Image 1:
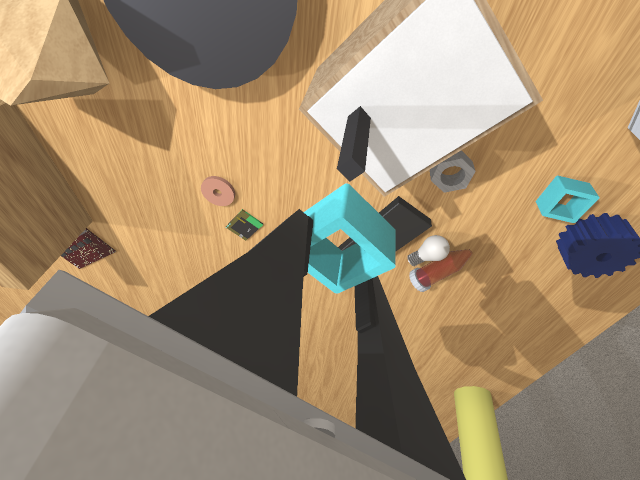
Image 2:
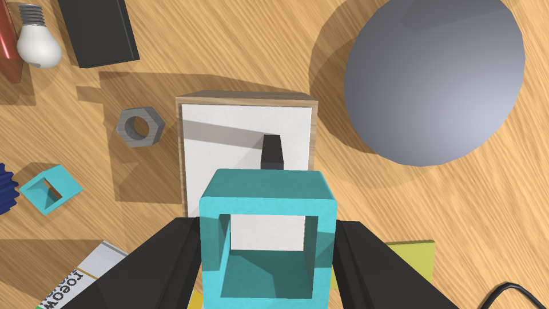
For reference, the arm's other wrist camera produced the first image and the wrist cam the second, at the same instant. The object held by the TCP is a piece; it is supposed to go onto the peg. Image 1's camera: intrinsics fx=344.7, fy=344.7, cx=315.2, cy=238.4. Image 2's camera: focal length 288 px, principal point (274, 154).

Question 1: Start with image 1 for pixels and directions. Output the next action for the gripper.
It's lined up and straight, so push it straight on.
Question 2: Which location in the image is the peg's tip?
(350, 170)
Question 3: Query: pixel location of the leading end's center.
(344, 224)
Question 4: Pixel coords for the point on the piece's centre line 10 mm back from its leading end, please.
(340, 245)
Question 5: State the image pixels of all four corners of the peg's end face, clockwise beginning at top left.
(336, 168), (351, 157), (365, 171), (349, 182)
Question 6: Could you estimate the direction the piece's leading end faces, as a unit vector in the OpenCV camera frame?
[0.16, -0.69, 0.70]
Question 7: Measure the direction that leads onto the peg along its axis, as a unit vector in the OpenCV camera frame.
[0.16, -0.70, 0.70]
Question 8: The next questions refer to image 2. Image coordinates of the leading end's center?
(268, 217)
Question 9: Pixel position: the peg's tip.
(271, 173)
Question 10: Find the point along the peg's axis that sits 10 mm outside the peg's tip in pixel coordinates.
(271, 184)
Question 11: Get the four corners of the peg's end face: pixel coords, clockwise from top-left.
(260, 162), (283, 163), (282, 184), (260, 184)
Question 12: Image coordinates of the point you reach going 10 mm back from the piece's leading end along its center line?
(267, 240)
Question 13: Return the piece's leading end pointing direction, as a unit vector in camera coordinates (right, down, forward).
[-0.01, -0.27, 0.96]
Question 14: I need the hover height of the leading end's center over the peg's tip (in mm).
32.2
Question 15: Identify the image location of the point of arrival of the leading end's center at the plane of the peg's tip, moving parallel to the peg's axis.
(269, 173)
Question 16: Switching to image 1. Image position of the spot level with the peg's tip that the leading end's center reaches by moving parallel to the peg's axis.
(352, 171)
